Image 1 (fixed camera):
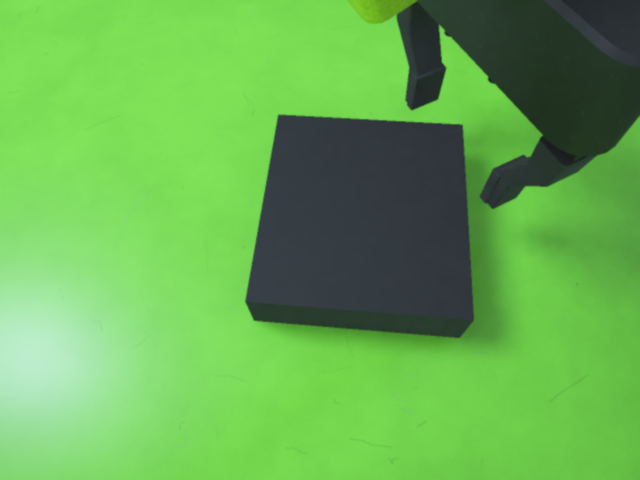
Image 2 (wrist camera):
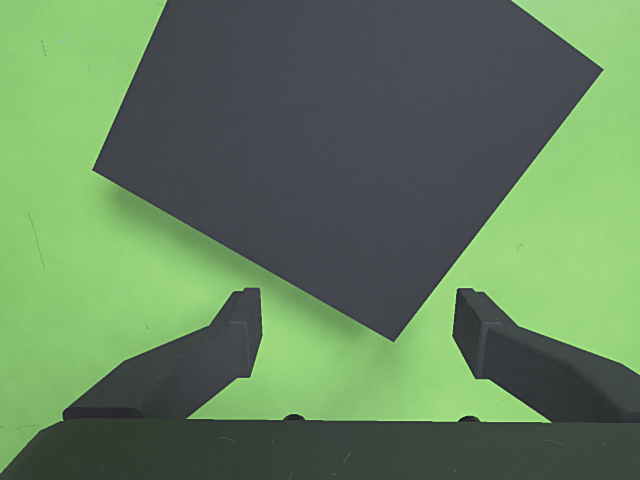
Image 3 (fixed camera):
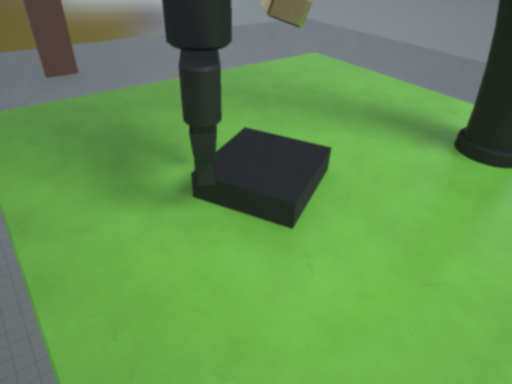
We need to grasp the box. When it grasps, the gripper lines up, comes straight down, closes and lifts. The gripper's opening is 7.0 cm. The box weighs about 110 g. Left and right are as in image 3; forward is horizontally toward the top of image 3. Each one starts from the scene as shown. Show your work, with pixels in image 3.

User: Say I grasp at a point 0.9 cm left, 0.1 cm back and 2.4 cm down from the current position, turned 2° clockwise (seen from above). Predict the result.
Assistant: Open fingertips: (199, 164) and (196, 199)
Their height above the table: 1.2 cm
Way in: clear.
The fingers overlap it by 1.9 cm from their tips.
They meet a corner or a slope.
That's too steep for friction to hold.
Answer: It slips out as the fingers close.

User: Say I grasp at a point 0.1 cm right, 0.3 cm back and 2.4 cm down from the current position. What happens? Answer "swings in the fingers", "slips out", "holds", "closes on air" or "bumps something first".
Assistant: Open fingertips: (206, 165) and (207, 200)
Their height above the table: 1.2 cm
Way in: clear.
The fingers overlap it by 1.9 cm from their tips.
They meet a corner or a slope.
That's too steep for friction to hold.
Answer: slips out
